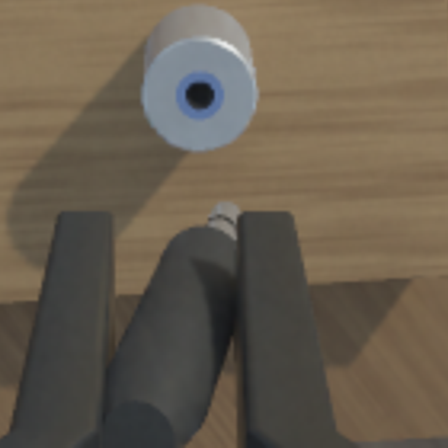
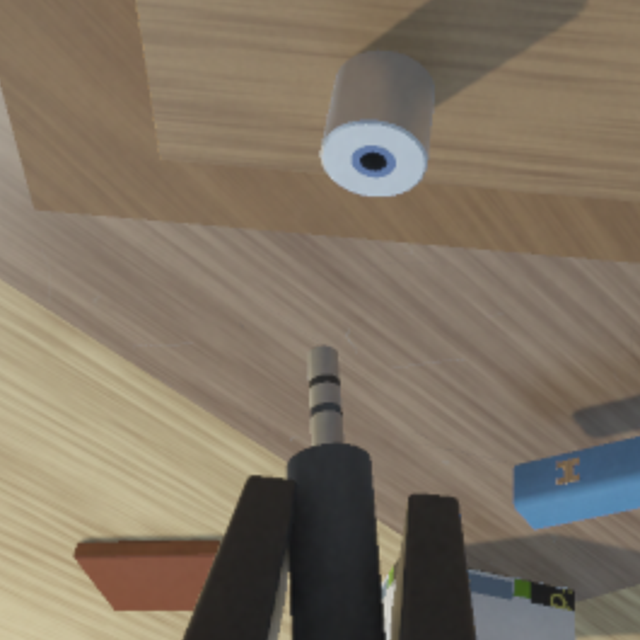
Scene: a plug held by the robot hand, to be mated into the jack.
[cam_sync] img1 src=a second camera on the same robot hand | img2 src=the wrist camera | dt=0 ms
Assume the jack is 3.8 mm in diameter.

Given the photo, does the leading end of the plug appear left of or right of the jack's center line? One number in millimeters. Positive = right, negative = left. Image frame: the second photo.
-2
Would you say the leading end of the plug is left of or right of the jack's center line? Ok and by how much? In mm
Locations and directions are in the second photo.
2 mm left
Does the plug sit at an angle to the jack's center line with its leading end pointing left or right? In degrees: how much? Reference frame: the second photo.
11° left
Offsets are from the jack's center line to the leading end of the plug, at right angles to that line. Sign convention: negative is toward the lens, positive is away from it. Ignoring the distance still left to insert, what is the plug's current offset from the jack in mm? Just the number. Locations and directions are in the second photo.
-2
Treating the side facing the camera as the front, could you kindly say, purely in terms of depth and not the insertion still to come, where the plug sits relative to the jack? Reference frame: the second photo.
In front of it
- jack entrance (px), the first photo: [199, 95]
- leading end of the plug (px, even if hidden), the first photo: [227, 216]
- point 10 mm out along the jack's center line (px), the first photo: [201, 123]
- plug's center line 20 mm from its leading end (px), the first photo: [193, 299]
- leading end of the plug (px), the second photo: [322, 350]
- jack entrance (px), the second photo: [373, 161]
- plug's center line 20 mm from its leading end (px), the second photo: [332, 518]
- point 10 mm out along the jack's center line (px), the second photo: [365, 215]
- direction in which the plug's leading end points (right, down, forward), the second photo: [-0.14, -0.70, 0.70]
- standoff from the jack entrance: 33 mm
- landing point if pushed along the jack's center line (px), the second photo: [357, 150]
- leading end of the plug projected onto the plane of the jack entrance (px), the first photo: [218, 108]
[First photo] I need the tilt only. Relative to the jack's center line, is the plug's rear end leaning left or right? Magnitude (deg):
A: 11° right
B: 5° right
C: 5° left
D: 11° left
D
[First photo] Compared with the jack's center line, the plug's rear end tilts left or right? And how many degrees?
11° left
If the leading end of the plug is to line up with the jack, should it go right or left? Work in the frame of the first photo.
left
